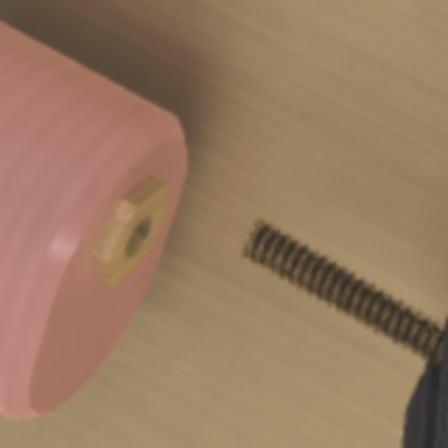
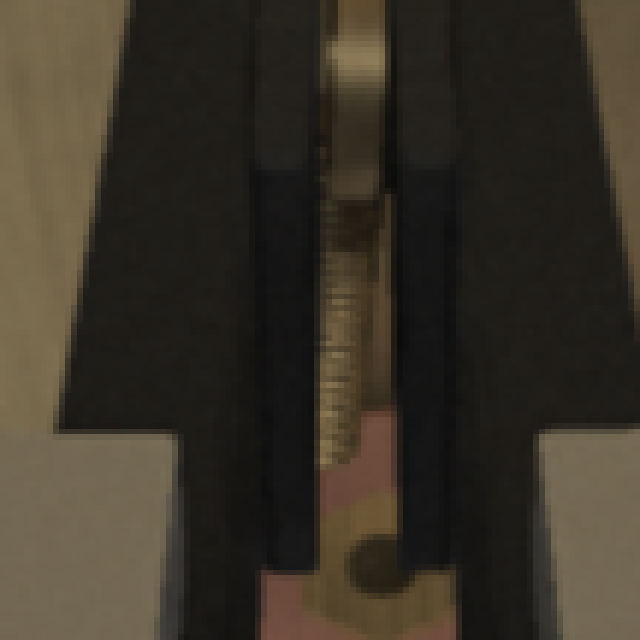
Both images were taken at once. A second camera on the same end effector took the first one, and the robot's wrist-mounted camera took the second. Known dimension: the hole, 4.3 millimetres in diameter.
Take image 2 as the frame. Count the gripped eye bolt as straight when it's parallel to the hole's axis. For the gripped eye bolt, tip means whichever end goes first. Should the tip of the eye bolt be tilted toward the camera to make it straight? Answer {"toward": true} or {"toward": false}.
{"toward": false}
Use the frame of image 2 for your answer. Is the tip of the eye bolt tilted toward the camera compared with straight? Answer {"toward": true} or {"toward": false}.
{"toward": true}
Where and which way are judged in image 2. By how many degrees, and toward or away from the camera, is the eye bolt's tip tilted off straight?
2 degrees, toward the camera.
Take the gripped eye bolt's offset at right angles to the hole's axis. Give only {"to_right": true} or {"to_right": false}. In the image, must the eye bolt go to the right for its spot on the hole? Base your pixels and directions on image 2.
{"to_right": true}
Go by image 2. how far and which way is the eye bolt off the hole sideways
3 mm left
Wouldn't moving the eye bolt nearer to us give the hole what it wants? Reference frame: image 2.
Yes
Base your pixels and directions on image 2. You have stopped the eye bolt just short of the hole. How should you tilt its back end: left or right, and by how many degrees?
Left, 3°
